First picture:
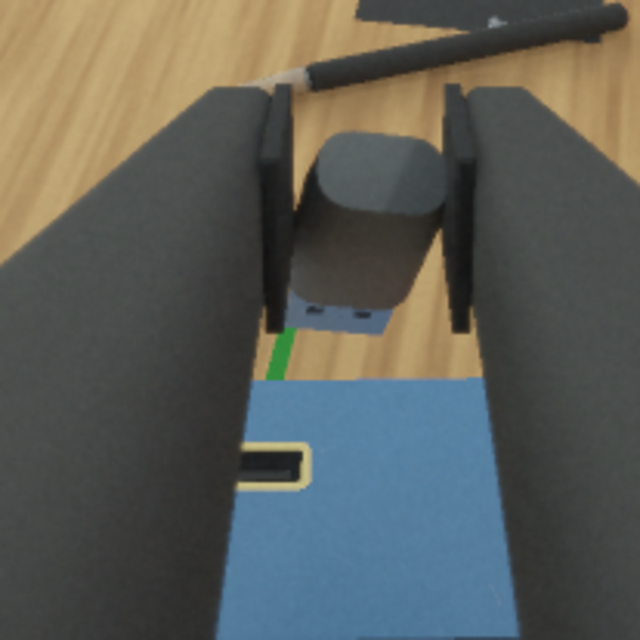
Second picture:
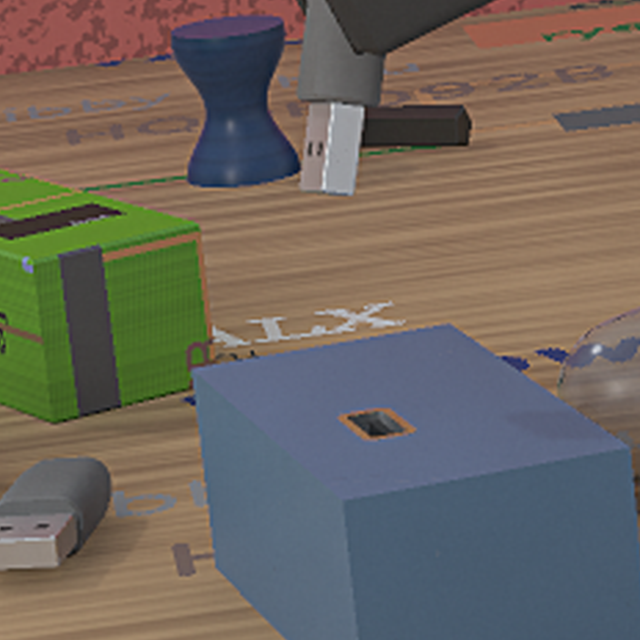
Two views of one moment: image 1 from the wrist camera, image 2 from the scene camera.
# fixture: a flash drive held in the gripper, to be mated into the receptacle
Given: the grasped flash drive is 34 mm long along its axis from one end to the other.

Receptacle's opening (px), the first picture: [253, 466]
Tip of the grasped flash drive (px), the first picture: [332, 314]
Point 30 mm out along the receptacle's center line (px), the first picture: [239, 315]
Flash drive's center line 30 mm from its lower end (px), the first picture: [376, 190]
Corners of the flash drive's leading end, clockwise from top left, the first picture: [281, 291], [383, 301], [382, 337], [279, 327]
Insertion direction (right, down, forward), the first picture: [0.00, 0.72, 0.69]
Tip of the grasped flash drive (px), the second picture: [326, 194]
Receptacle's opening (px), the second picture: [376, 424]
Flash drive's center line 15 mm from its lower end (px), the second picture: [340, 80]
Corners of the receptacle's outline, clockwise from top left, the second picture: [345, 416], [381, 410], [408, 431], [371, 438]
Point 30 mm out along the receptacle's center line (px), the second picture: [352, 202]
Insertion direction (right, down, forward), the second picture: [0.10, 0.96, 0.26]
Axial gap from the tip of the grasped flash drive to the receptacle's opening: 29.2 mm
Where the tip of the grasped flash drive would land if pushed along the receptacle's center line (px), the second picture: [349, 406]
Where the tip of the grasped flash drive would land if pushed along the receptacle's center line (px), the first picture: [336, 461]

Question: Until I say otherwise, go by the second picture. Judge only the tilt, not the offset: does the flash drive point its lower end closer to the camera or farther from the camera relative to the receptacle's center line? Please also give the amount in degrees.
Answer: Closer, 13.6 degrees

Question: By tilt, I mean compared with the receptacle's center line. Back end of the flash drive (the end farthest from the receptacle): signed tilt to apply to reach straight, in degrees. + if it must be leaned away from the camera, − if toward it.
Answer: -13.6°

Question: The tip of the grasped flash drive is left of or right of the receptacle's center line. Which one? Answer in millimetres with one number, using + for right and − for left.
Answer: -3.3

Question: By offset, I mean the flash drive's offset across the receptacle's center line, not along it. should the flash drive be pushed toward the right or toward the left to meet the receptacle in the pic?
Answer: toward the right

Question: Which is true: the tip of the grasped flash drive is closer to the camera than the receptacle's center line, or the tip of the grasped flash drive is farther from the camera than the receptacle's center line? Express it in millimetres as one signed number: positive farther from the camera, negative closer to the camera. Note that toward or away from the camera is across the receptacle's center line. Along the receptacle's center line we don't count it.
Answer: 10.1

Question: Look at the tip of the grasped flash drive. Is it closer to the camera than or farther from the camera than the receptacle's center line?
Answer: Farther

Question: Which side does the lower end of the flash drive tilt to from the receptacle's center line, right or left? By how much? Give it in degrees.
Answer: Left, 13.4 degrees

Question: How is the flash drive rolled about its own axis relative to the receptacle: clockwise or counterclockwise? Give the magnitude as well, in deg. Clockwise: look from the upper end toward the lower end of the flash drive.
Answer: Clockwise, 1.0 degrees

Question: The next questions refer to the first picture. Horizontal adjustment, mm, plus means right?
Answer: -10.7 mm

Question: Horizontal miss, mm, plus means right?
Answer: 10.7 mm
